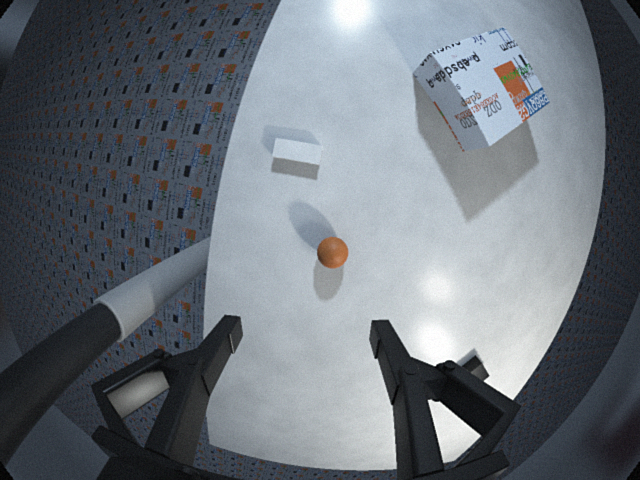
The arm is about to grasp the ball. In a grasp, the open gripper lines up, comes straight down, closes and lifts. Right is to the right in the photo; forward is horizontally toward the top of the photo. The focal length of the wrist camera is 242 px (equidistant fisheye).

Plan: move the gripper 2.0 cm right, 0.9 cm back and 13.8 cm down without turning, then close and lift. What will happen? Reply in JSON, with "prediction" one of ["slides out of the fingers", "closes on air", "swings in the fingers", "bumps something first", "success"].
{"prediction": "closes on air"}

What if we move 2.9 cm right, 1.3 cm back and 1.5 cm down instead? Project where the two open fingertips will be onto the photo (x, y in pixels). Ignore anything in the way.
(305, 333) and (412, 331)

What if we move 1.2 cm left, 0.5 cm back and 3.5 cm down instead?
(241, 300) and (339, 304)

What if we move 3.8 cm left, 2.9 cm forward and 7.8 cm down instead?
(222, 234) and (300, 235)

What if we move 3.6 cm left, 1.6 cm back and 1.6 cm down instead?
(198, 328) and (297, 338)

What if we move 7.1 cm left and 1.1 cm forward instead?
(128, 294) and (219, 307)

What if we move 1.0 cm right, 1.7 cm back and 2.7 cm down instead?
(273, 327) and (375, 328)

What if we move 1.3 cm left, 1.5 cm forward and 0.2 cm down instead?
(213, 295) and (343, 301)

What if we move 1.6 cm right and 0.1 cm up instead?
(274, 329) and (403, 329)
